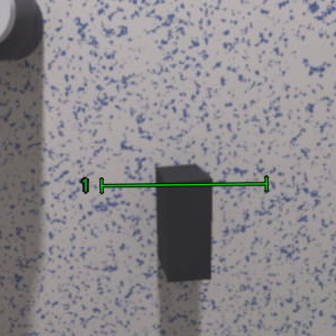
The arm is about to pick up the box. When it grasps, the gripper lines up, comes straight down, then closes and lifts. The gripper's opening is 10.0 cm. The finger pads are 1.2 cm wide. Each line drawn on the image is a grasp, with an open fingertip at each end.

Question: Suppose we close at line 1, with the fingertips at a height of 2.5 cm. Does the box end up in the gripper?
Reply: Yes.
